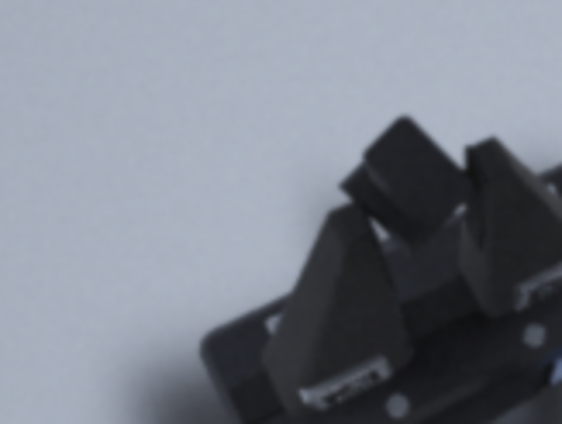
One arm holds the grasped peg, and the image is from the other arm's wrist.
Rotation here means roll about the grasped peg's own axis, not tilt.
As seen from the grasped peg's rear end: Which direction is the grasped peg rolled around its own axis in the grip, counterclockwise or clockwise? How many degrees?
20° clockwise
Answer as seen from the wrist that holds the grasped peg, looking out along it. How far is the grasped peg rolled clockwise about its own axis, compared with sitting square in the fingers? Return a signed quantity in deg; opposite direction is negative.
20
